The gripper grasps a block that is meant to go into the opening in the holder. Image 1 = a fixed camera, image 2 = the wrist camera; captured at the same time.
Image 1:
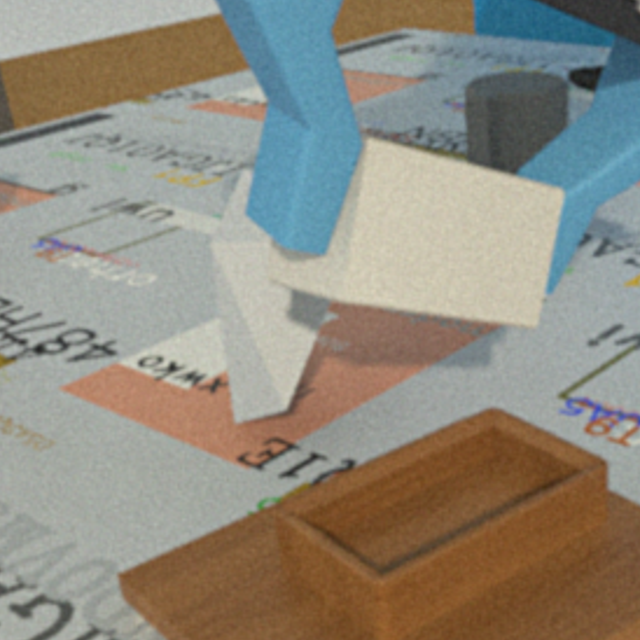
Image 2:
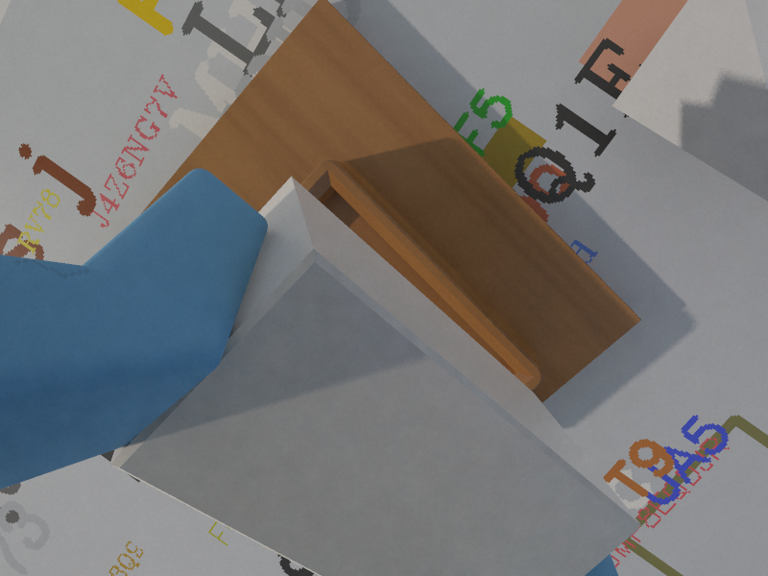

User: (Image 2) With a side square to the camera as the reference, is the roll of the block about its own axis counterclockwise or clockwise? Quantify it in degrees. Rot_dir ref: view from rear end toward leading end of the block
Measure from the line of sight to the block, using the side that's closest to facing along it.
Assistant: Counterclockwise, 28°
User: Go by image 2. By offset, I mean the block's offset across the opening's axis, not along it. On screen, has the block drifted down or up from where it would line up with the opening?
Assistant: Up
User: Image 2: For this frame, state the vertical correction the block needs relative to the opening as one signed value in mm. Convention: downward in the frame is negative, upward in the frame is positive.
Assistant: -5.0 mm
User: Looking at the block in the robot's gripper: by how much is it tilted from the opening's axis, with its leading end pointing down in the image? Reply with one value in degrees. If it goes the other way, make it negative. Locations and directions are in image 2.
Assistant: -12
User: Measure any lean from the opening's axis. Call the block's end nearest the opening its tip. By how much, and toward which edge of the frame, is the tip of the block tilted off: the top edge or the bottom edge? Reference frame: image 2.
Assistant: 12° toward the top edge
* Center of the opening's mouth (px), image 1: x=443, y=483
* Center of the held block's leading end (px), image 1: x=405, y=306
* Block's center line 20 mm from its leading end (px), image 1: x=427, y=188
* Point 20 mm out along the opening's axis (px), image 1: x=436, y=384
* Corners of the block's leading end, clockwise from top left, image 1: x=269, y=282, x=456, y=310, x=532, y=329, x=341, y=302
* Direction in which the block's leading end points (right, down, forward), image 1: [-0.19, 0.96, 0.19]
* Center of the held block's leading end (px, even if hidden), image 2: x=364, y=359
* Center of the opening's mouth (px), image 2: x=372, y=330
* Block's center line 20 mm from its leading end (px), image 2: x=403, y=467
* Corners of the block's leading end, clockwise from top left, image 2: x=291, y=182, x=526, y=391, x=419, y=492, x=165, y=319
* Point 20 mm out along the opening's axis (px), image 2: x=349, y=364
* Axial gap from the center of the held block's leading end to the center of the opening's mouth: 32.5 mm
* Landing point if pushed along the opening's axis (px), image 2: x=399, y=303
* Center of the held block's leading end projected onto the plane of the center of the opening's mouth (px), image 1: x=419, y=470
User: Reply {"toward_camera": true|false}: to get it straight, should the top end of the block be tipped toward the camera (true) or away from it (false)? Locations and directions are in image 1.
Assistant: {"toward_camera": true}
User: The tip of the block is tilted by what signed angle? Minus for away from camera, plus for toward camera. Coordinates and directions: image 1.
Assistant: +19°
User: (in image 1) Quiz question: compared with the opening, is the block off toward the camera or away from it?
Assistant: Away from it
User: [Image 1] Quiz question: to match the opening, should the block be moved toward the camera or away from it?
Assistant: Toward it
